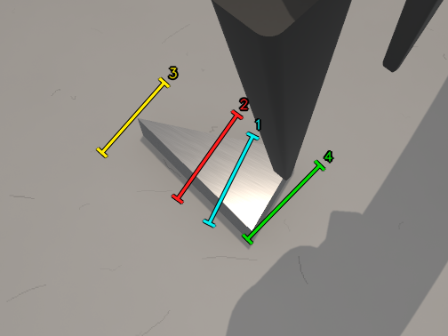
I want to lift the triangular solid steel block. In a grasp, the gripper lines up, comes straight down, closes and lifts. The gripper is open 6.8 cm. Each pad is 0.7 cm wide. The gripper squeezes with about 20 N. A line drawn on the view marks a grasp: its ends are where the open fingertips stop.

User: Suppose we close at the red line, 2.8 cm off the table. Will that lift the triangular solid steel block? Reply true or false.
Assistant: false
